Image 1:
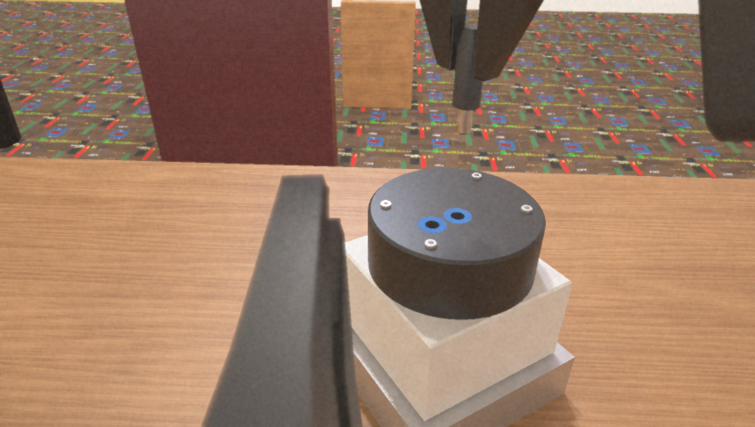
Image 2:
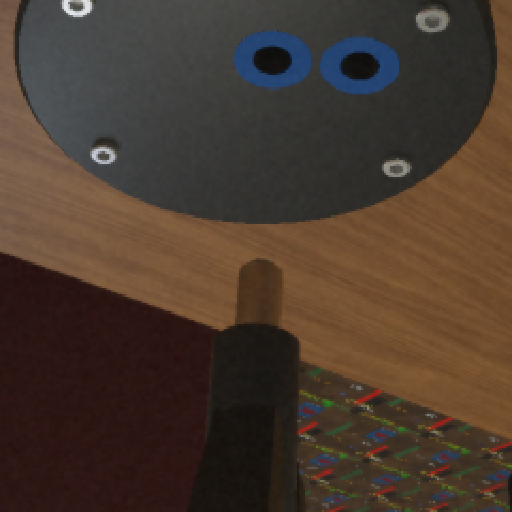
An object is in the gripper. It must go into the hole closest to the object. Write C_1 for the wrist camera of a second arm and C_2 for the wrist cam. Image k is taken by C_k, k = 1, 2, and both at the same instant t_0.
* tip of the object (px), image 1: (463, 132)
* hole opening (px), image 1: (457, 215)
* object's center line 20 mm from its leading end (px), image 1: (468, 81)
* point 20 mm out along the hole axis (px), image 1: (462, 173)
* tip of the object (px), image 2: (261, 268)
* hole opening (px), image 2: (272, 60)
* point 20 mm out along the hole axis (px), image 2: (263, 157)
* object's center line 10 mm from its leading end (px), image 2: (256, 337)
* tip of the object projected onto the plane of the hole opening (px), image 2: (276, 64)
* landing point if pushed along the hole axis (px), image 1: (455, 215)
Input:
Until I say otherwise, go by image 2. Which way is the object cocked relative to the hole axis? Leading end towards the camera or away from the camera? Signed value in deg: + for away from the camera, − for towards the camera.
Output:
0
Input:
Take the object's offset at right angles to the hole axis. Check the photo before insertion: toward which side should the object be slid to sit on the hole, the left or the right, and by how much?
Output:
The left, 0.7 mm
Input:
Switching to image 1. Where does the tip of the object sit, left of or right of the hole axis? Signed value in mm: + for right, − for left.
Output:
-1.1
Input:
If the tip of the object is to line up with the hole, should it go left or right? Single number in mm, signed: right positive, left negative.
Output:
+1.1
